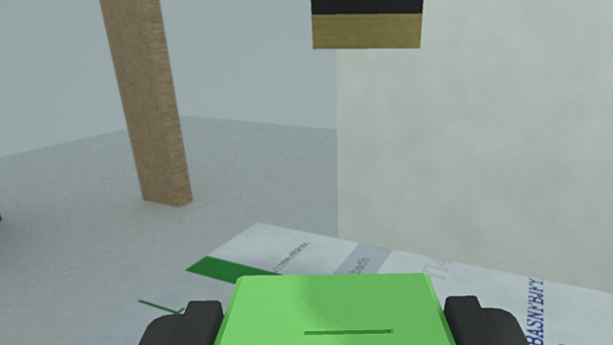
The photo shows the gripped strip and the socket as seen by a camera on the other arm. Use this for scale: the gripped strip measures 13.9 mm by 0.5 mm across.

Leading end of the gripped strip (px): (366, 48)
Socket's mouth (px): (347, 330)
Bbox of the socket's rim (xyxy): [304, 328, 391, 333]
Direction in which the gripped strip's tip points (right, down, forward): [0.01, 0.88, 0.48]
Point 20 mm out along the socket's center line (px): (348, 221)
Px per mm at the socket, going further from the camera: 4.1
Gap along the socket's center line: 43 mm
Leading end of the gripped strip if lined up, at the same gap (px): (349, 50)
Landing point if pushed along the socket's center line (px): (360, 312)
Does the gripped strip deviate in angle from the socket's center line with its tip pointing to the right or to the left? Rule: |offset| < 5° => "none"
none
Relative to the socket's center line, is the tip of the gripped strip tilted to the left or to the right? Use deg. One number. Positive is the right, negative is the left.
+0.7
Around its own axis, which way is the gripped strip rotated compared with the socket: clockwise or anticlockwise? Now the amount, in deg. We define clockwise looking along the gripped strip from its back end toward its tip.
Clockwise, 3.3°
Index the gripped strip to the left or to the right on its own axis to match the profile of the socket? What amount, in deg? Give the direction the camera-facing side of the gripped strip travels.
Right, 3.3°
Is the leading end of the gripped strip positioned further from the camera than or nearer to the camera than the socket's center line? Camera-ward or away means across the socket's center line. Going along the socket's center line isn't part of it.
Further
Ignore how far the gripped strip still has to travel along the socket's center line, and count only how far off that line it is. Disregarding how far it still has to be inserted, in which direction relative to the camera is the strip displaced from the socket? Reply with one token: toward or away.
away
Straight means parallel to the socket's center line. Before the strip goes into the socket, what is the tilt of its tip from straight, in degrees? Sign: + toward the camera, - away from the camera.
-2.8°
